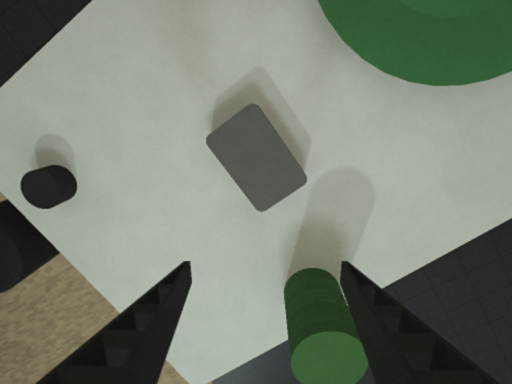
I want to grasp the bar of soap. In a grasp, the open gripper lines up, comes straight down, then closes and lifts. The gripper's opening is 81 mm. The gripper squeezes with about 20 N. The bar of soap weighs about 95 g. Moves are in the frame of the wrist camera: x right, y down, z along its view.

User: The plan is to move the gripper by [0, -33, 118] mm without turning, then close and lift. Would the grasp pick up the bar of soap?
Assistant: No.
